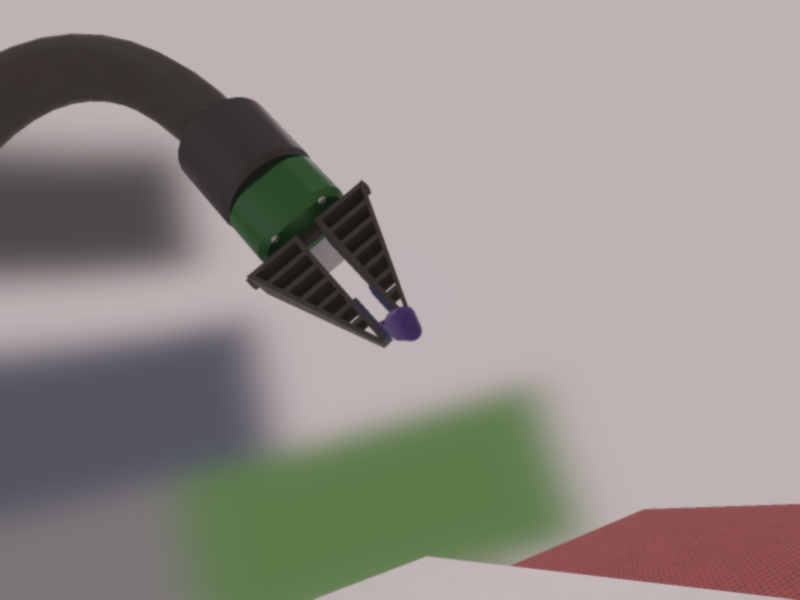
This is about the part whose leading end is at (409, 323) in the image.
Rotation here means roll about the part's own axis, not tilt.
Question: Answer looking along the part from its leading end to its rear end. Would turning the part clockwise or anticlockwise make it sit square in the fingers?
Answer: Anticlockwise

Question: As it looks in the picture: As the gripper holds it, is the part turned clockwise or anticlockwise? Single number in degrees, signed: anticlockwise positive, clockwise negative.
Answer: -17

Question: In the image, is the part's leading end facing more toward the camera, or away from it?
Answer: Toward

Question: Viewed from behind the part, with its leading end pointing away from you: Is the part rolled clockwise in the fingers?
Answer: No

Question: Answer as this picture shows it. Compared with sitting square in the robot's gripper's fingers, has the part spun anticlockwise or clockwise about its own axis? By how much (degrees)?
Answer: Clockwise, 17°
